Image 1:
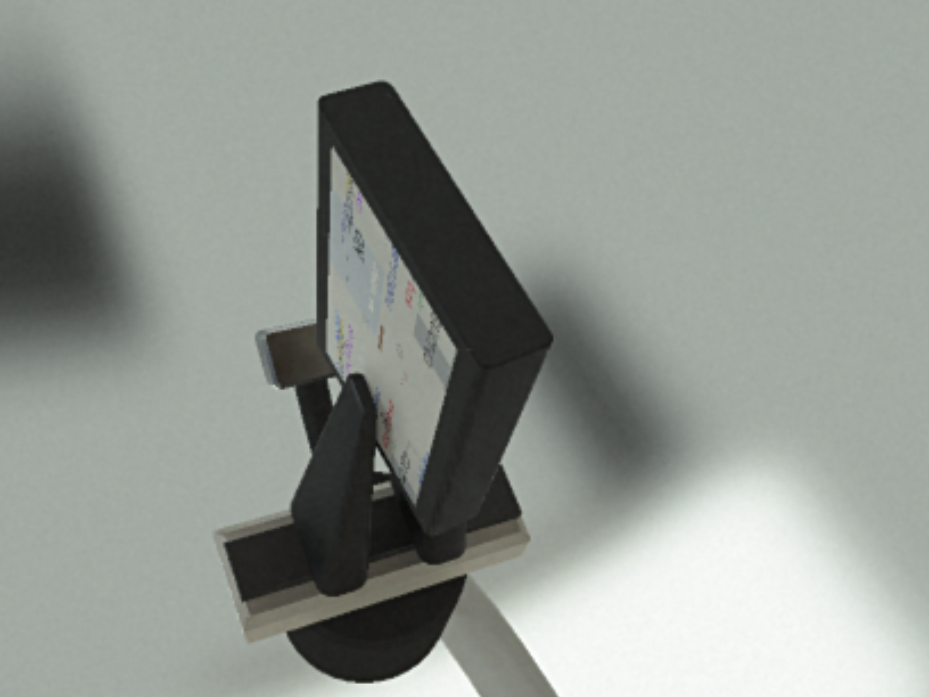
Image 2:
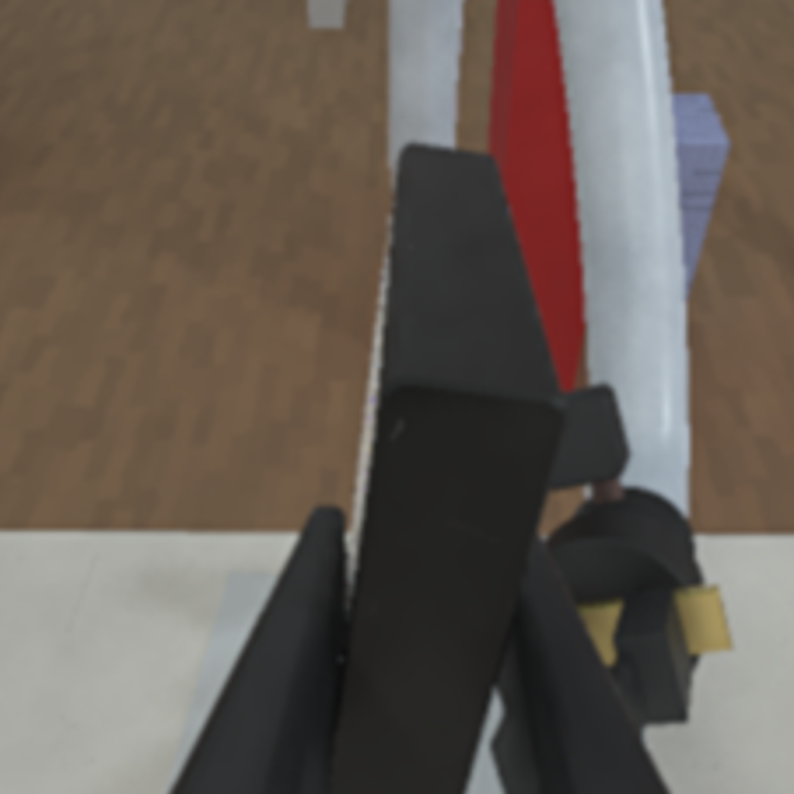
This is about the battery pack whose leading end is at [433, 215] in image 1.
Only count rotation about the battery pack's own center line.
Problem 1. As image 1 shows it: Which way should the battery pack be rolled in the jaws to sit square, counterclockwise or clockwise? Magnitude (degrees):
8° clockwise

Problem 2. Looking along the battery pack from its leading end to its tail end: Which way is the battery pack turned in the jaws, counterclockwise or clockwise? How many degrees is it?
8° counterclockwise

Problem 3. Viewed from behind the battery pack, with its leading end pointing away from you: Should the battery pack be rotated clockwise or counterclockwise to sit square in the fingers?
Counterclockwise
